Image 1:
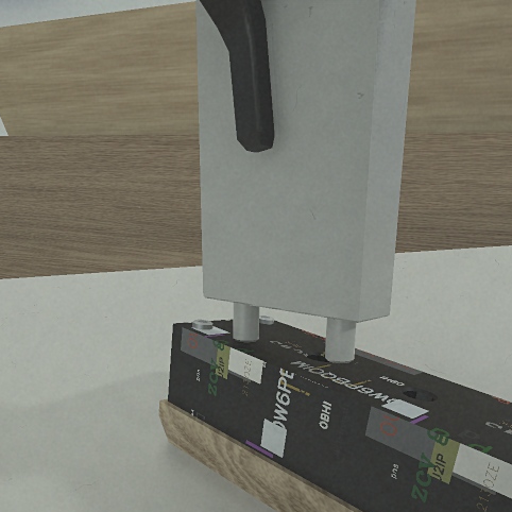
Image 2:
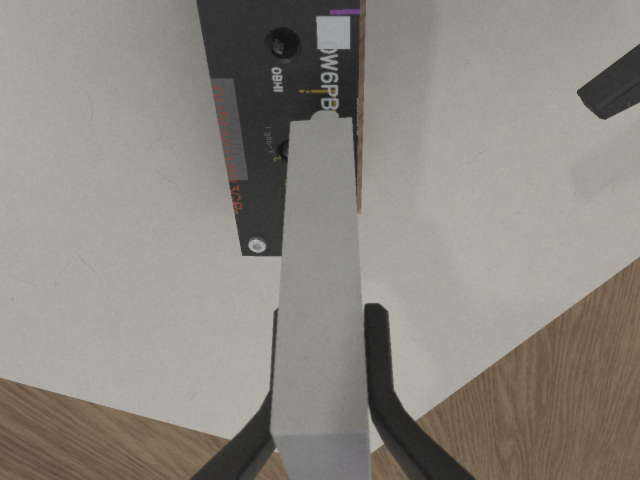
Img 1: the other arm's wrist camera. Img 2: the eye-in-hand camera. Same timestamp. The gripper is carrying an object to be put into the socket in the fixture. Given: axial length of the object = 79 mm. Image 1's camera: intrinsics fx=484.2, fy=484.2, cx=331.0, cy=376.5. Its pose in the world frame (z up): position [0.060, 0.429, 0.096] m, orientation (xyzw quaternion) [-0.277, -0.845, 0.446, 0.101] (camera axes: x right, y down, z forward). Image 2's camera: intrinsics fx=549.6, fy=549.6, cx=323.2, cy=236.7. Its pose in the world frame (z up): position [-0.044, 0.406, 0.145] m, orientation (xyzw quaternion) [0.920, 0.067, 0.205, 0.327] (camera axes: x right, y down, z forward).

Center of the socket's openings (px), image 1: (366, 374)
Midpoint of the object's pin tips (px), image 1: (289, 349)
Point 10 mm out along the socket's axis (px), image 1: (374, 333)
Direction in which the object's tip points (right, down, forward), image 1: [-0.05, 0.96, 0.28]
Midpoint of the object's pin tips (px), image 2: (328, 165)
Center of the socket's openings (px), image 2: (287, 103)
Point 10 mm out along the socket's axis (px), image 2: (283, 124)
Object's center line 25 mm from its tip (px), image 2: (329, 238)
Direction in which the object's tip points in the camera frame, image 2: [0.00, -0.75, 0.66]
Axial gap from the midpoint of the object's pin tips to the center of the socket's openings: 2.3 mm
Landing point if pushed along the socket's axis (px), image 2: (329, 160)
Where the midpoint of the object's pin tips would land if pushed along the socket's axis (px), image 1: (288, 358)

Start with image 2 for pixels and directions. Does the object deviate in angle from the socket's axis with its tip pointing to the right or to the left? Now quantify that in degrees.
Left, 3.9 degrees

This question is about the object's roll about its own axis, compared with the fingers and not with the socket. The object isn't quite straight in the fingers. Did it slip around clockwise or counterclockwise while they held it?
It slipped around counterclockwise, 4.6 degrees.

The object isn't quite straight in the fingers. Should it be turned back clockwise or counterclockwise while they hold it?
It should be turned back clockwise, 4.6 degrees.

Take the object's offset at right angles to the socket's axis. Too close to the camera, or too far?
Too far.

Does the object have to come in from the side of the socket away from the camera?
Yes

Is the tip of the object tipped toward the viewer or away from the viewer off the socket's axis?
Toward

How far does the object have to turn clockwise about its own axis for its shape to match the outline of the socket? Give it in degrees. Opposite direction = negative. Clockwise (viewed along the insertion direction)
2.8

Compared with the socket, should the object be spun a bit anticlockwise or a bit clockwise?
clockwise
